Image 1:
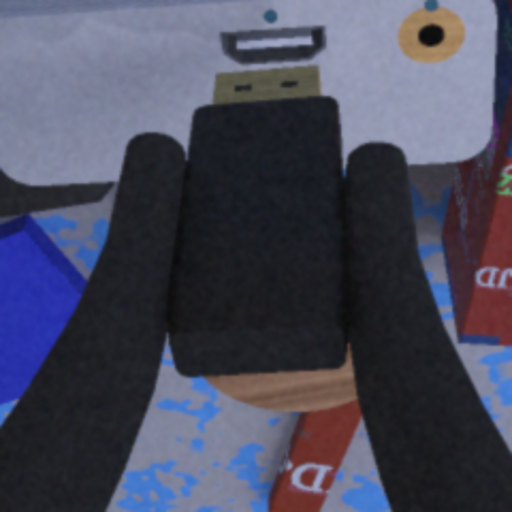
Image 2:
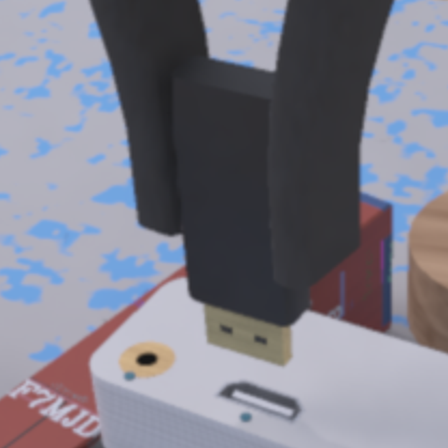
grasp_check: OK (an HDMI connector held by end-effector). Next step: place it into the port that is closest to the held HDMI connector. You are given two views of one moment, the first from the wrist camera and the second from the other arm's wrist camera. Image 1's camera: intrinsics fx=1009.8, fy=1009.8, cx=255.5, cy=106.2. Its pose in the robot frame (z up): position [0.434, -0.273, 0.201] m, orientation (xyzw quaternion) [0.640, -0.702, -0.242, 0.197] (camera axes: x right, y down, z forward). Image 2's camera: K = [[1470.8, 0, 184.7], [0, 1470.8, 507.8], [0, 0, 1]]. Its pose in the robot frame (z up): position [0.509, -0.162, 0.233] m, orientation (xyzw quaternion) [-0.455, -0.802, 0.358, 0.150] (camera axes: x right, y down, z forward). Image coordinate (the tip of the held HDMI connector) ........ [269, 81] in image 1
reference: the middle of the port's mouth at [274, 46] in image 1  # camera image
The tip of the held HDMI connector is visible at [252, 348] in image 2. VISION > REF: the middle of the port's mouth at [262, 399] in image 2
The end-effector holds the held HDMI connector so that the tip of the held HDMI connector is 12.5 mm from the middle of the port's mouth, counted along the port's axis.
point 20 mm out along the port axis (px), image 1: [271, 128]
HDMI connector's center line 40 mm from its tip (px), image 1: [259, 300]
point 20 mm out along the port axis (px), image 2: [256, 301]
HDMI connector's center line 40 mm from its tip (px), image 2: [236, 121]
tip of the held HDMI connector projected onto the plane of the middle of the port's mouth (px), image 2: [256, 408]
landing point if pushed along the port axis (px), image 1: [271, 32]
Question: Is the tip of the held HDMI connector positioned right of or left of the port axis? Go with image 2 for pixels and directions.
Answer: left
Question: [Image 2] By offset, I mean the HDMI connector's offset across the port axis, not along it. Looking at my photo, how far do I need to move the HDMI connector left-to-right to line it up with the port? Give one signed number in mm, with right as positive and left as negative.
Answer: +1.1 mm
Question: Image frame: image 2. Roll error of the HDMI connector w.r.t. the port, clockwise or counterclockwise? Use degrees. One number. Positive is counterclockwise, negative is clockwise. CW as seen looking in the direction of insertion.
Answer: 1
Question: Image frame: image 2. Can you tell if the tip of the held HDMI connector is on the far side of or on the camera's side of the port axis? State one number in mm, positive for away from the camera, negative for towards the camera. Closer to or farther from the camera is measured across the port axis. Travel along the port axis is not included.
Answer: -2.1
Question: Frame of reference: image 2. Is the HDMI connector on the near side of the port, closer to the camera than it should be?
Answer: Yes
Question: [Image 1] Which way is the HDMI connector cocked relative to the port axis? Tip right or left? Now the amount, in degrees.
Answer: 0 degrees
